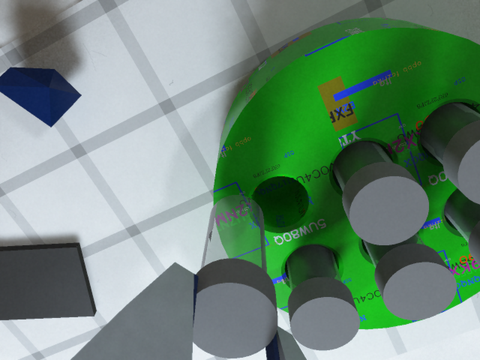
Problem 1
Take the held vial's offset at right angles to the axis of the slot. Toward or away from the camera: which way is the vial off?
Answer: Away from the camera

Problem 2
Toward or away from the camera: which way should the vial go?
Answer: Toward the camera

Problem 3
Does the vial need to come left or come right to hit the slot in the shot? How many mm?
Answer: Right, 20.8 mm

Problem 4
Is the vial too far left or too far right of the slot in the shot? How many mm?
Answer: Left, 20.8 mm

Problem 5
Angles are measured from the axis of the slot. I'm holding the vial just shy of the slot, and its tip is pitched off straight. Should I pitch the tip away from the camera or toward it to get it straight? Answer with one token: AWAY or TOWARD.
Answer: TOWARD
